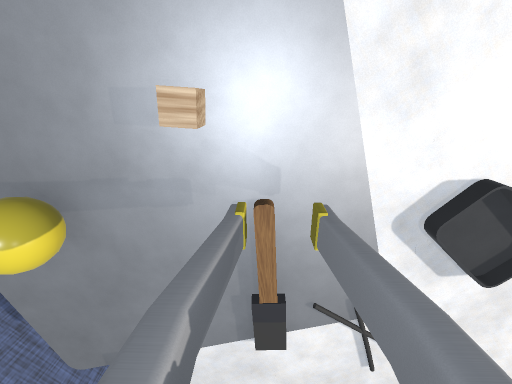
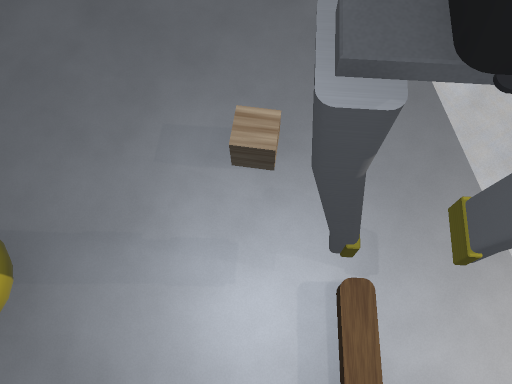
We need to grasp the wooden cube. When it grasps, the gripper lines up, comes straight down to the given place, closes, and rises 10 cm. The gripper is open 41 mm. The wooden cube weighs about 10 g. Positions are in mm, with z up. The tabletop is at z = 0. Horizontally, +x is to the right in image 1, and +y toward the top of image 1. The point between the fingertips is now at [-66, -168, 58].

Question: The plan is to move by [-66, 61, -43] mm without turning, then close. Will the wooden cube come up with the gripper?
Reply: Yes.

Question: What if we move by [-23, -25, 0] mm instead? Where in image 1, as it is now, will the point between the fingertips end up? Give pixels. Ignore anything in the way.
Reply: [243, 252]

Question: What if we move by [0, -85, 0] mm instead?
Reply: [274, 317]

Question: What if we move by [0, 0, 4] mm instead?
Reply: [279, 223]

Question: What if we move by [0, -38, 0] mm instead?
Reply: [276, 268]

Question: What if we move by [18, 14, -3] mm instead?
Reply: [308, 197]

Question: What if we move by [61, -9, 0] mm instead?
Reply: [374, 233]

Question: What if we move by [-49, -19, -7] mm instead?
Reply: [207, 237]
